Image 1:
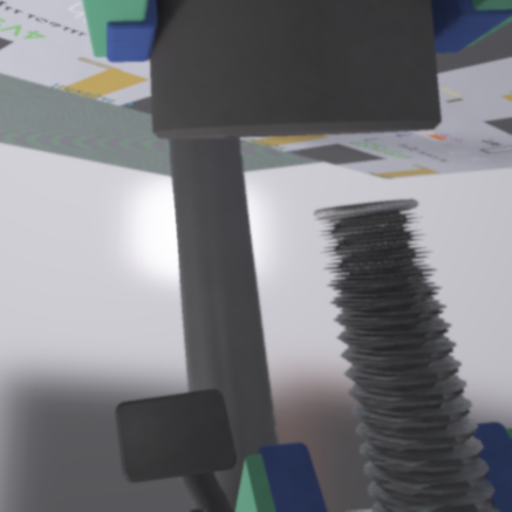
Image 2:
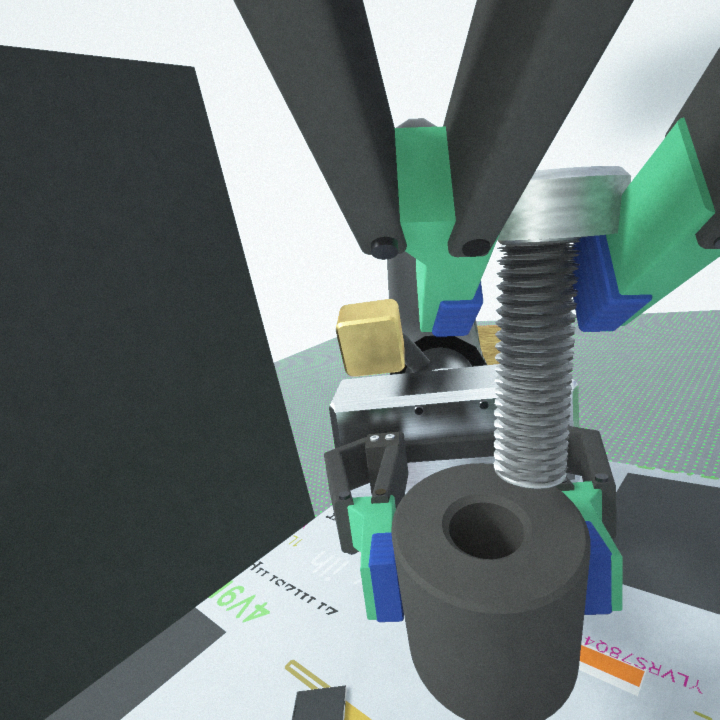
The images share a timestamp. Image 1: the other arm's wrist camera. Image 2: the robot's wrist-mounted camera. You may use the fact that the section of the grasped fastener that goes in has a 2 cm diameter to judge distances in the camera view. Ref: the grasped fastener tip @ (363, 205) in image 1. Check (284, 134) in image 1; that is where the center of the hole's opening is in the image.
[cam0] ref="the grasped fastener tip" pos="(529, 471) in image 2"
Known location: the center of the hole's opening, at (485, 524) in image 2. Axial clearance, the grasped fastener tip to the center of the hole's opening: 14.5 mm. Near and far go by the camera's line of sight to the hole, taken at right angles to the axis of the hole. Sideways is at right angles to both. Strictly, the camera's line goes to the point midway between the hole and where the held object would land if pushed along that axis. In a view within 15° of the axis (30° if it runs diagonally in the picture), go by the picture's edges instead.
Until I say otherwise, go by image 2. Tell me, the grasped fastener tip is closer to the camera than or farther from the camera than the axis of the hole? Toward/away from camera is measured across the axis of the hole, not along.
Farther
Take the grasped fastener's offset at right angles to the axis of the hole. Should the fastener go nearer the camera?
Yes
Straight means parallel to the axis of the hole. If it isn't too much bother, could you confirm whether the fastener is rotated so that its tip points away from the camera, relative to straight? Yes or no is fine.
No
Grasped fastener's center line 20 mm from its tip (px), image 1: (387, 311)
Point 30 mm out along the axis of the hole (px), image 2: (482, 441)
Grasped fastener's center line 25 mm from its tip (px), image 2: (532, 388)
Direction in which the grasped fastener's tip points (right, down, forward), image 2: [0.06, 0.96, 0.28]
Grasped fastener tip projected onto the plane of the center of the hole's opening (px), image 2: (528, 509)
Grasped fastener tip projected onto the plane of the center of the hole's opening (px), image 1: (357, 132)
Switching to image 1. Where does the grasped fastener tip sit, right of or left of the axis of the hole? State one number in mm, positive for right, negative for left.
14.0
